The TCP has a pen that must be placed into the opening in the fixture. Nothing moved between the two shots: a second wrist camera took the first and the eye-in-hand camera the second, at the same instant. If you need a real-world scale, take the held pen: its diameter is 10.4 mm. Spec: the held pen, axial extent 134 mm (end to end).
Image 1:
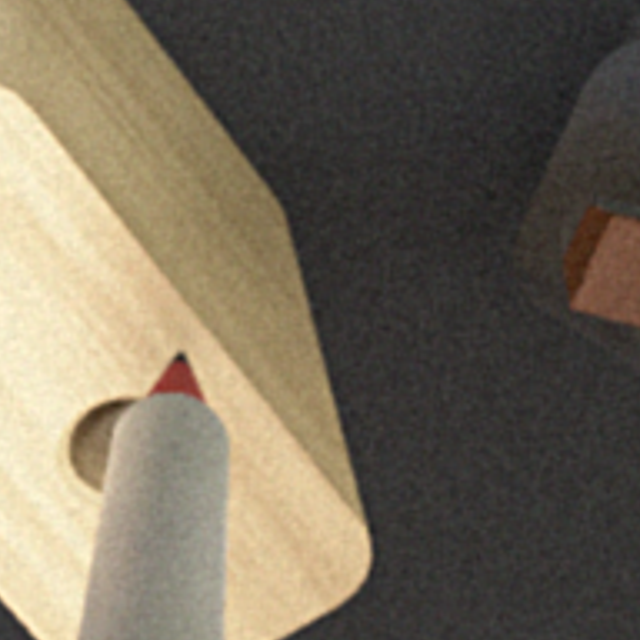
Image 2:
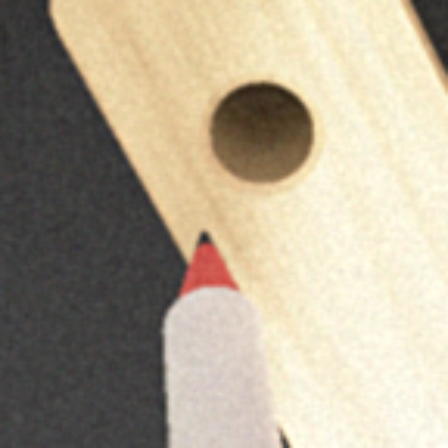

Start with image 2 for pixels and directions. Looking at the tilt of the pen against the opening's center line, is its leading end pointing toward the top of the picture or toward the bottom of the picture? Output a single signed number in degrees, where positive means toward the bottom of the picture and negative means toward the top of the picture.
-12

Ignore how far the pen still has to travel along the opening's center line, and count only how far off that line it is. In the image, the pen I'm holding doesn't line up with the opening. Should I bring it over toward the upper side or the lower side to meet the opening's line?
upper

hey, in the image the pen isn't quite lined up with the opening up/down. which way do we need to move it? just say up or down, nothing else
up

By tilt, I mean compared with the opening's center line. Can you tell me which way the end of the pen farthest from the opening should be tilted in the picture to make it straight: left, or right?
Left

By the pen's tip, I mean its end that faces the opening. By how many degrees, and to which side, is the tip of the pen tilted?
5° to the left

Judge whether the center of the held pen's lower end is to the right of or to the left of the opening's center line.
Left

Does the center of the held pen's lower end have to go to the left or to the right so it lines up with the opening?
Right

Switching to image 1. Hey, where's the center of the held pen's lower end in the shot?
[180, 356]

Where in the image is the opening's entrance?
[127, 455]

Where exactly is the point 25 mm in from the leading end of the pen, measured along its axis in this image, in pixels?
[169, 464]

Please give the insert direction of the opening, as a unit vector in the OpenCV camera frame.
[-0.02, -0.36, 0.93]

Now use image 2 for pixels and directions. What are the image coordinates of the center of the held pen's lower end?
[204, 234]

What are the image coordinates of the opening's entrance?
[261, 135]

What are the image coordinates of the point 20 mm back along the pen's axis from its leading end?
[212, 320]

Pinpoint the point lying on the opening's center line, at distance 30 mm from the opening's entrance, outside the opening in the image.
[254, 198]

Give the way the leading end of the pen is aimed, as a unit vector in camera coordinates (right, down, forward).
[-0.09, -0.50, 0.86]

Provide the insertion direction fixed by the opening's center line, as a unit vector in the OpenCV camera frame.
[0.00, -0.31, 0.95]

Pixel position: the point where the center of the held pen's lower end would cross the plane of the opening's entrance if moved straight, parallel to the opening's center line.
[204, 232]

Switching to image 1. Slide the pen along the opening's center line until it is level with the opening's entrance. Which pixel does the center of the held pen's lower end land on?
[180, 350]

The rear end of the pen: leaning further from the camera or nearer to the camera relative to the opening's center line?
Nearer

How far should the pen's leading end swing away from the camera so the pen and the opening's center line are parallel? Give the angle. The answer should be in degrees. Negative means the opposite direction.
-12
